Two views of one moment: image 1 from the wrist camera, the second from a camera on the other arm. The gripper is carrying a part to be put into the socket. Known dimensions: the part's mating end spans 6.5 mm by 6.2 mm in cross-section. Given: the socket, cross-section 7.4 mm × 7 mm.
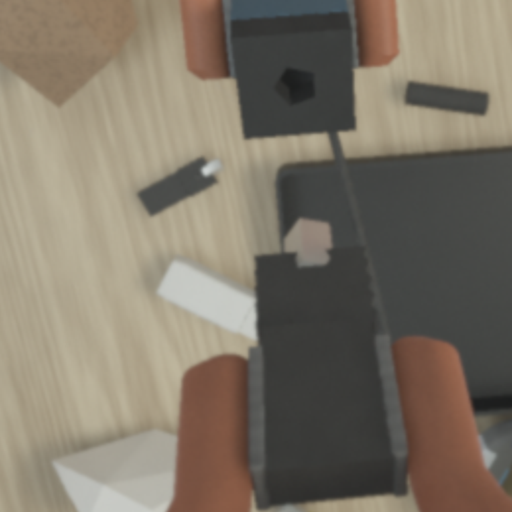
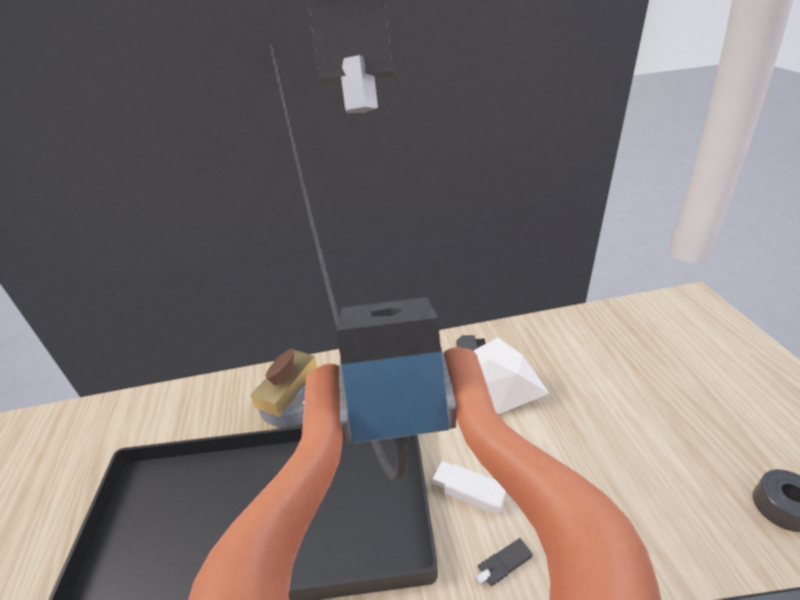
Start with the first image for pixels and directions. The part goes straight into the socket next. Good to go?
Yes. It's lined up and straight, so slide it straight in.
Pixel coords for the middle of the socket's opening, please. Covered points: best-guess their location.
(295, 86)
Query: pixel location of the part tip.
(309, 236)
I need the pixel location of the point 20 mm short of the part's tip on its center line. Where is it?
(318, 340)
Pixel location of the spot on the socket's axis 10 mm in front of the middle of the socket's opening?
(298, 117)
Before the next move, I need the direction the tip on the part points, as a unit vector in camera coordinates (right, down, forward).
[-0.09, -0.61, 0.78]
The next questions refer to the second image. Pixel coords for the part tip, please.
(360, 110)
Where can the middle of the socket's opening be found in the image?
(385, 312)
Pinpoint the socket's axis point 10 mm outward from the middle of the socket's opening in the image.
(379, 265)
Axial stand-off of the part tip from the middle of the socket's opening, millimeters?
41 mm
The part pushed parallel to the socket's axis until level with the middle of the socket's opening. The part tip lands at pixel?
(385, 312)
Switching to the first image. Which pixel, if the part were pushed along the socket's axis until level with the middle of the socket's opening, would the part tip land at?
(296, 87)
